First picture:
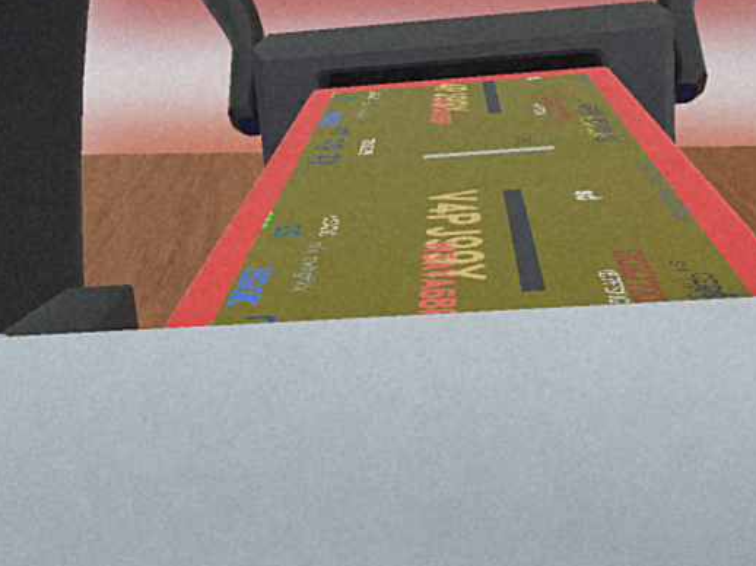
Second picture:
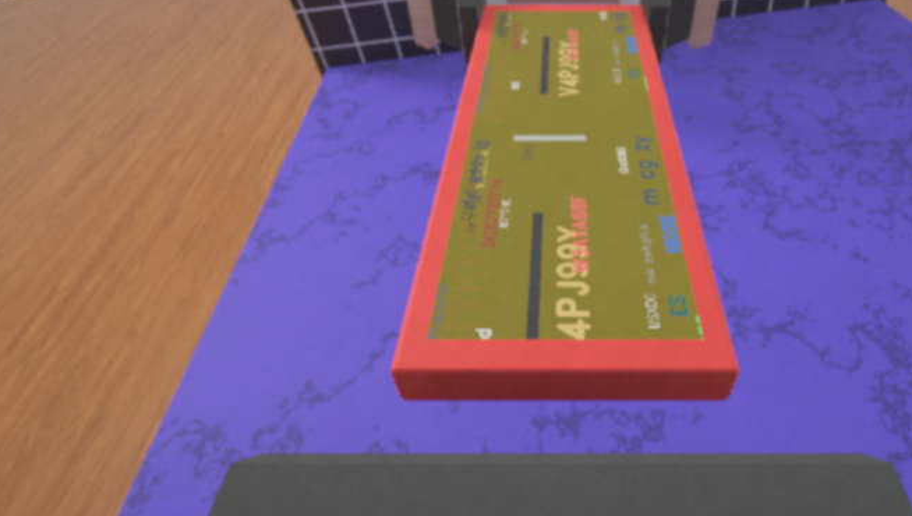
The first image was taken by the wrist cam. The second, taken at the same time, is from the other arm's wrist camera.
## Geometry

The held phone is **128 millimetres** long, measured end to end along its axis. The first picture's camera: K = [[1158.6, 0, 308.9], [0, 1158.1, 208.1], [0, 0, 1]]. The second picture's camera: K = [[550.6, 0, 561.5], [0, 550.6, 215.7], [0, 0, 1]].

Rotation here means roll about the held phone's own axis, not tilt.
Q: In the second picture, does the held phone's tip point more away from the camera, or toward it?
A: Toward
